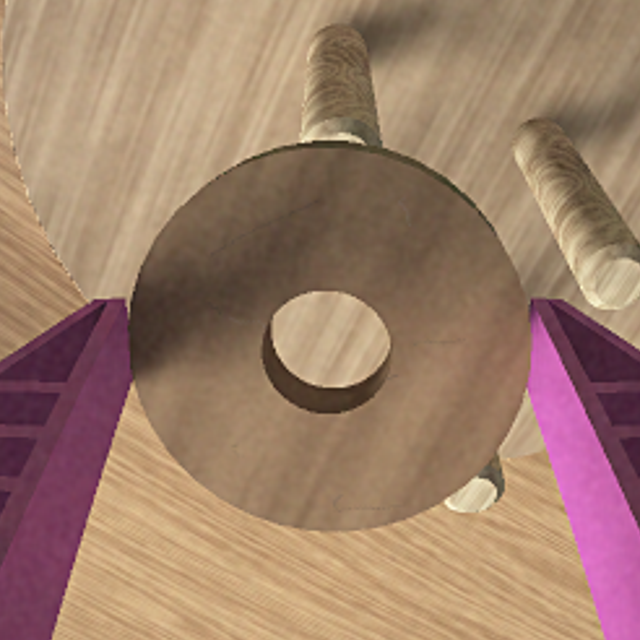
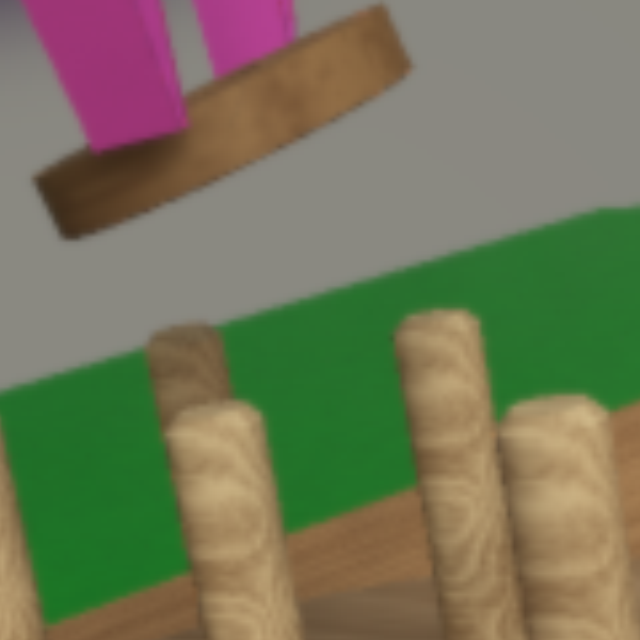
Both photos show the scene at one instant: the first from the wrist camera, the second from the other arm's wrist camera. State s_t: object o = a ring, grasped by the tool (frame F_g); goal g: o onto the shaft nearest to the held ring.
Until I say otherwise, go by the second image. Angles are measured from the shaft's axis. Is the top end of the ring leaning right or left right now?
Left
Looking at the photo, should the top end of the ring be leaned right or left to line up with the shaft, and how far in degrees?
Right, 15°
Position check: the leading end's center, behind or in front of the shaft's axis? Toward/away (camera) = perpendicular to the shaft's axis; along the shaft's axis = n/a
in front
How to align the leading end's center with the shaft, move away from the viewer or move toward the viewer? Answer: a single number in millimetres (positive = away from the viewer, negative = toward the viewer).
+4
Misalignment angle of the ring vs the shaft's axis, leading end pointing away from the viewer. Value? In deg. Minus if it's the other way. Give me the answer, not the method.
0
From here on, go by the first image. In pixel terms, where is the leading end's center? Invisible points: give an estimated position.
(331, 331)
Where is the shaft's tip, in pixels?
(341, 161)
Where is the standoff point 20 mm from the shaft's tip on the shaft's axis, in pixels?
(344, 228)
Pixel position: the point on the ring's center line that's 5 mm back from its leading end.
(328, 346)
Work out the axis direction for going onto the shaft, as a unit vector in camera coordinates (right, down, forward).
[0.00, -0.50, 0.87]
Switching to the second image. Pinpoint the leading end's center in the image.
(236, 154)
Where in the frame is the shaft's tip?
(210, 410)
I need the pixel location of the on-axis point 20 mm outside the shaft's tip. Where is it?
(175, 231)
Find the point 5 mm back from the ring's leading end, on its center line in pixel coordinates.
(215, 111)
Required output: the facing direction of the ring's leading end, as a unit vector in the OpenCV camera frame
[0.44, 0.87, 0.23]
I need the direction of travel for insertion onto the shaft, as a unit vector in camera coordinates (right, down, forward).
[0.19, 0.95, 0.26]
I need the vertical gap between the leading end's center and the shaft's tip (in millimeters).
27
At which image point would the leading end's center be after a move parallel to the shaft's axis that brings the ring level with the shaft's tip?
(283, 403)
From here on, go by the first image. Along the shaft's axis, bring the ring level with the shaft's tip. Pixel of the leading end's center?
(330, 223)
